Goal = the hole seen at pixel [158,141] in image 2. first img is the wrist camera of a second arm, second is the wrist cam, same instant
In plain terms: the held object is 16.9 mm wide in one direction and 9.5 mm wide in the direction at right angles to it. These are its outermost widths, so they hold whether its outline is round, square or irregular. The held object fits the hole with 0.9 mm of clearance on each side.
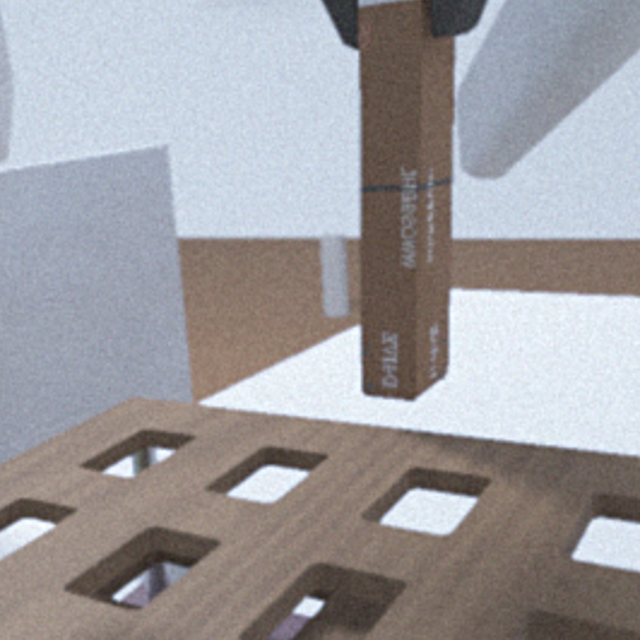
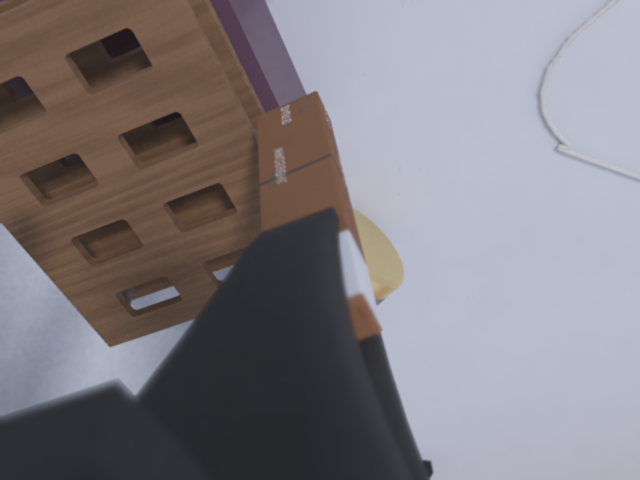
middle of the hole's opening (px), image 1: (268,471)
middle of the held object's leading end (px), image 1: (405,388)
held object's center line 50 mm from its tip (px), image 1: (408,78)
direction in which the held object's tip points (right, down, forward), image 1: [0.07, 0.97, 0.24]
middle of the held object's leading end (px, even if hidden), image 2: (293,117)
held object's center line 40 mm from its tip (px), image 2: (306,203)
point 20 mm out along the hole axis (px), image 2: (144,180)
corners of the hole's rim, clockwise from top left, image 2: (115,135), (178,110), (199,146), (138,170)
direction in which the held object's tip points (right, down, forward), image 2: [-0.10, -0.60, 0.80]
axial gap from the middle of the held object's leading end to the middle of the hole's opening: 2.3 mm
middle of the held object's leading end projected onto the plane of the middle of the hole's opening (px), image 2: (293,113)
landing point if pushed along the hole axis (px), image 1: (406,400)
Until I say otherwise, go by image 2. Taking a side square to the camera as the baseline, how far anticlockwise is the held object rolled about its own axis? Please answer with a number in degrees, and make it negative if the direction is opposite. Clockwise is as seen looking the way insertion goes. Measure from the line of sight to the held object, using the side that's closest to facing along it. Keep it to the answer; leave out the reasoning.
+17.1
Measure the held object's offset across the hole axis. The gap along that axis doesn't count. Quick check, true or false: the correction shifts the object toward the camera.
False
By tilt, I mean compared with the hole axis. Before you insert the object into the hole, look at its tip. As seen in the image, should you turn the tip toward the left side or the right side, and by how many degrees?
The right side, 2.9 degrees
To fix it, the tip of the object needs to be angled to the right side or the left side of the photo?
It needs to be angled to the right side.
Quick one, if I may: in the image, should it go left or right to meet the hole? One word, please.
left
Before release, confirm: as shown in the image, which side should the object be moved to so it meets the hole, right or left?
Left
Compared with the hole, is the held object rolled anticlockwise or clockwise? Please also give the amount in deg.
anticlockwise, 1.5°
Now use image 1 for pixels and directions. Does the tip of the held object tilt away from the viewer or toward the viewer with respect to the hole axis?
toward
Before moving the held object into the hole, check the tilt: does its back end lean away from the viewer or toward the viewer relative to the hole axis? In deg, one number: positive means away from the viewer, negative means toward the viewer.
+1.9
